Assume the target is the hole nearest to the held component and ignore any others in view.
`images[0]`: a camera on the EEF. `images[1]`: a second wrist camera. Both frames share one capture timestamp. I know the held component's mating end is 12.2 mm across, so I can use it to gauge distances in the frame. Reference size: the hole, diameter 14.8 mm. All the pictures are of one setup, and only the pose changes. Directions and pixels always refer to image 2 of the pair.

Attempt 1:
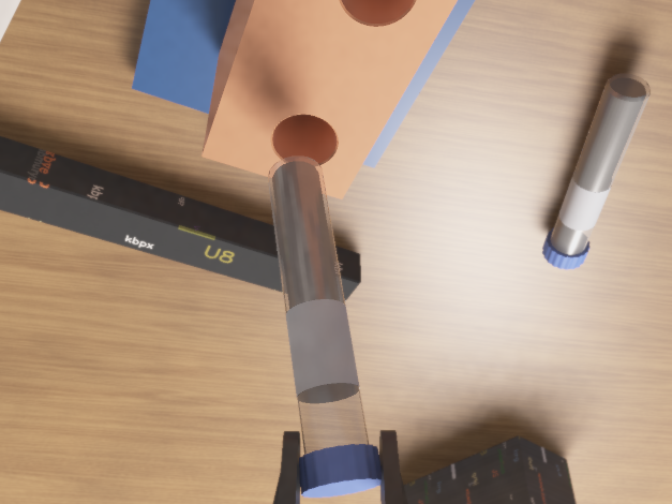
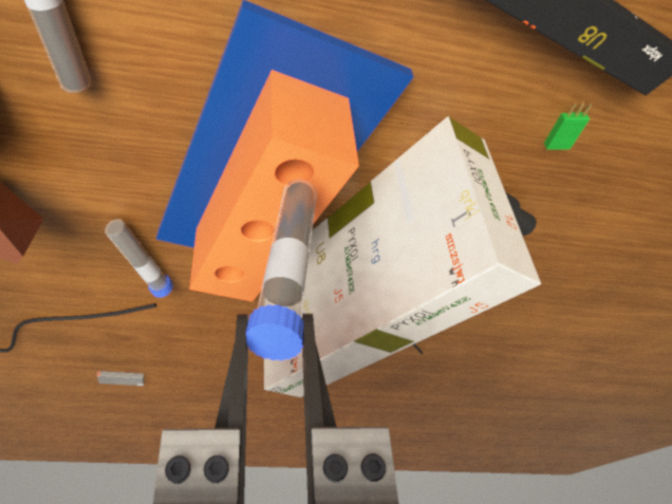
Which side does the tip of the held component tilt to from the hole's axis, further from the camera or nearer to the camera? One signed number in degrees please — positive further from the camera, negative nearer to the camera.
+14
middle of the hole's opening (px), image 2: [294, 173]
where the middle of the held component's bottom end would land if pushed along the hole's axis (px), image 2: [299, 173]
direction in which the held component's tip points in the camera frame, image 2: [0.13, -0.63, 0.76]

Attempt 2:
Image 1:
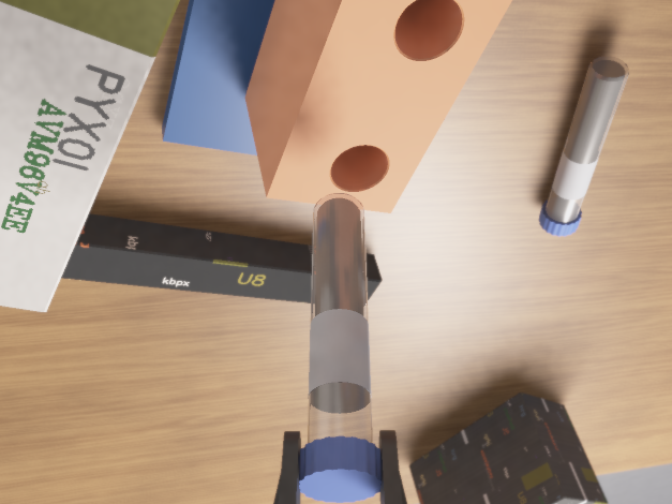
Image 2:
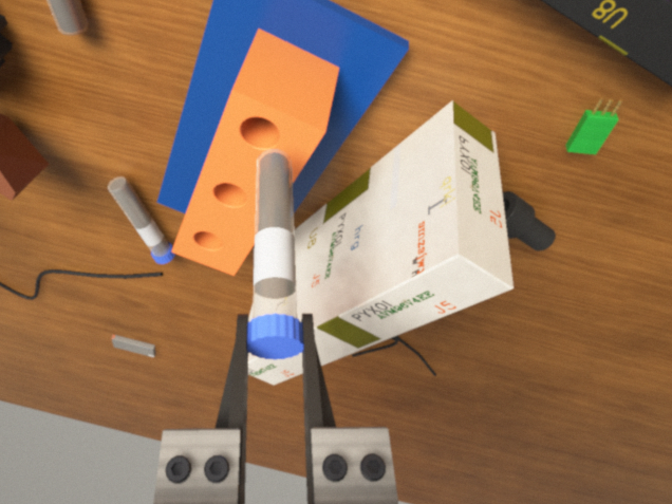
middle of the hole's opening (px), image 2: [259, 133]
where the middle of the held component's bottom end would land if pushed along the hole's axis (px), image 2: [281, 137]
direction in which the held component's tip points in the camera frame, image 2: [-0.01, -0.80, 0.60]

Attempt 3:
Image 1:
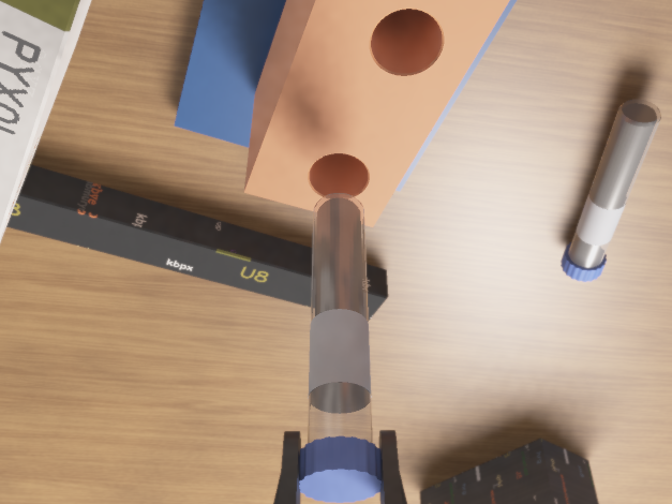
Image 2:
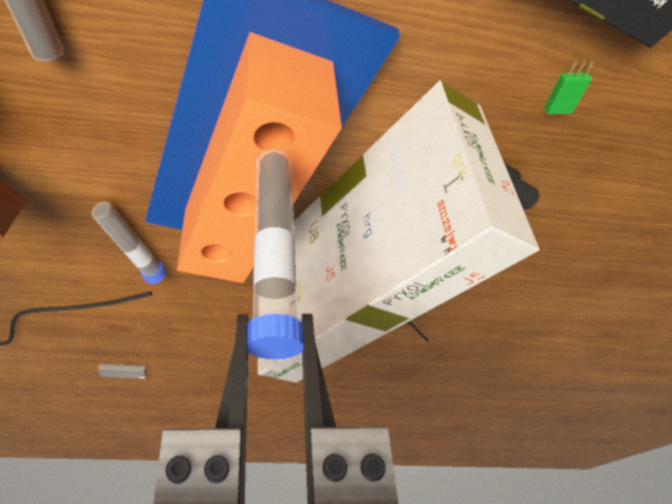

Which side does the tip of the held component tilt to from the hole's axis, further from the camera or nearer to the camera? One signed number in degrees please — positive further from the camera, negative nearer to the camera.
0
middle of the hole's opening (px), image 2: [274, 138]
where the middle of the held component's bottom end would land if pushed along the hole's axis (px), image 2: [274, 138]
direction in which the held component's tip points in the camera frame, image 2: [-0.01, -0.80, 0.60]

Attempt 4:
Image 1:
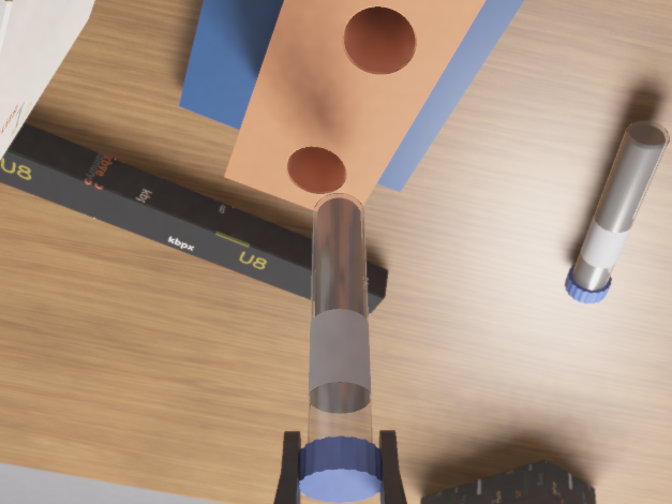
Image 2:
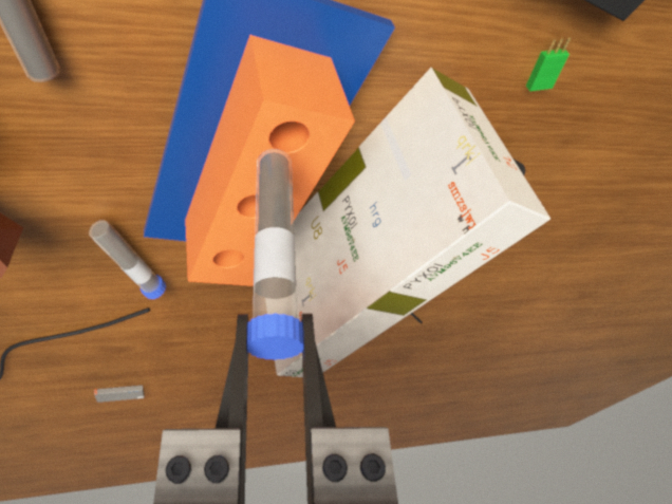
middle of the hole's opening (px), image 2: [289, 137]
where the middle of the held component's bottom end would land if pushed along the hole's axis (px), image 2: [269, 138]
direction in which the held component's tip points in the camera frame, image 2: [-0.01, -0.80, 0.60]

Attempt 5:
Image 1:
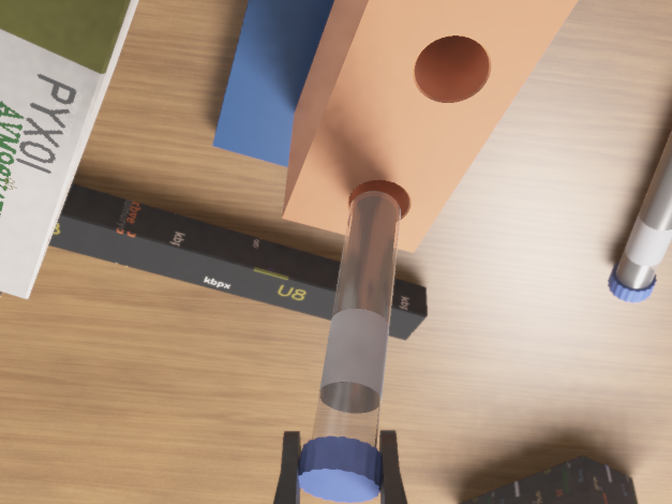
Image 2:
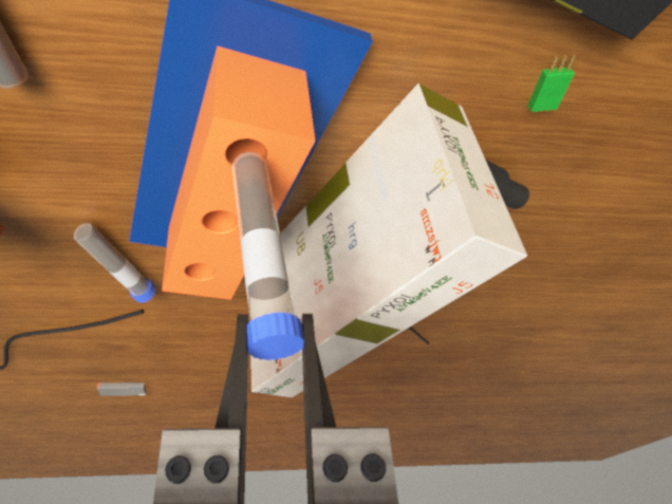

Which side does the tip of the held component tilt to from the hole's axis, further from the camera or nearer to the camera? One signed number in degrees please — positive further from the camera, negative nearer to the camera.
+1
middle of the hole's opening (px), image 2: [246, 155]
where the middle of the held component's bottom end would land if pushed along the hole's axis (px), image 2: [249, 158]
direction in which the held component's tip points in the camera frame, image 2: [-0.14, -0.78, 0.60]

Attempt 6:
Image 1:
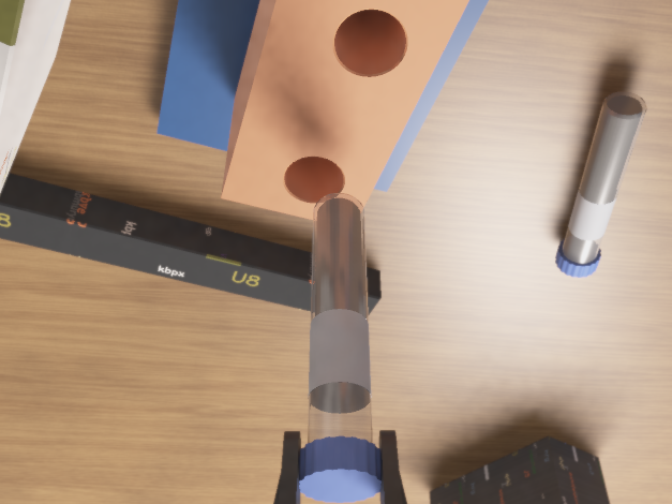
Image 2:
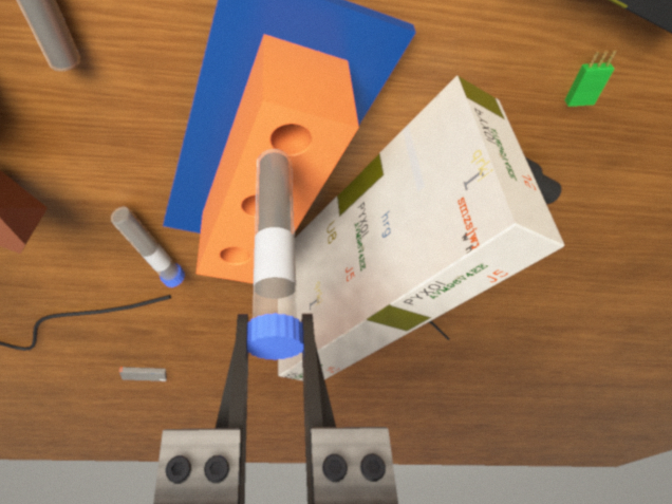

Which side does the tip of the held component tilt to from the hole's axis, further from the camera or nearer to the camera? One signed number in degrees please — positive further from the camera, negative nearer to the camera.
0
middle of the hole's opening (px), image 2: [290, 140]
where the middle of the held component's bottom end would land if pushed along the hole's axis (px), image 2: [274, 140]
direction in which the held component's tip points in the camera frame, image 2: [-0.01, -0.80, 0.60]
